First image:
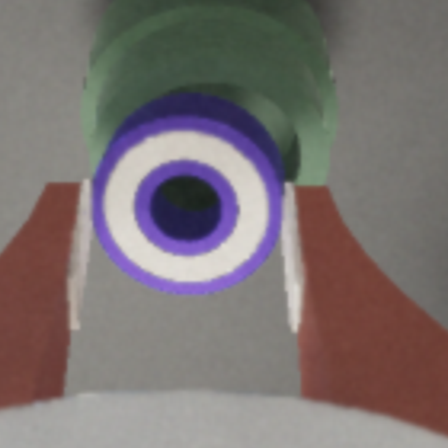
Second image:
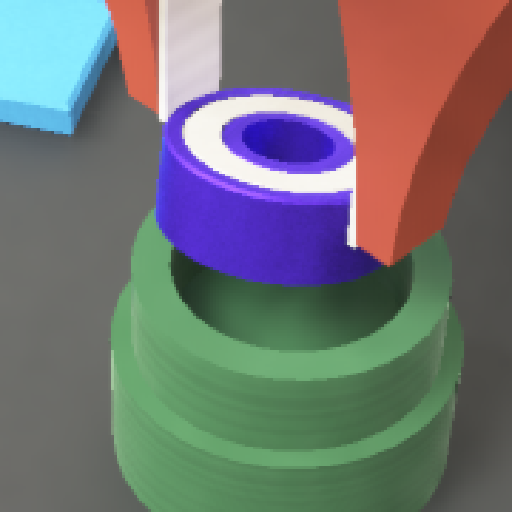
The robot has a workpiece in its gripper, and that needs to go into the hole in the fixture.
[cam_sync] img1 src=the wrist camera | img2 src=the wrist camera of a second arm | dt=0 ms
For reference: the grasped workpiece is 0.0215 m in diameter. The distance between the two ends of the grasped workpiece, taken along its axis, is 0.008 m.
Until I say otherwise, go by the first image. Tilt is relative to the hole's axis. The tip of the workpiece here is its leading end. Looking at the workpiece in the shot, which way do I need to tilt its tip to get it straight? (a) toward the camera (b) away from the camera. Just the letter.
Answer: a

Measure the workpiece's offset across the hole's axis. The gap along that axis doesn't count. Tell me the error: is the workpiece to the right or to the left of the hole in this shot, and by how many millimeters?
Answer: To the left, 2 millimeters

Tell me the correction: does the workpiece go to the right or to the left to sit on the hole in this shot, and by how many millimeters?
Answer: To the right, 2 millimeters

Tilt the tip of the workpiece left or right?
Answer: Left
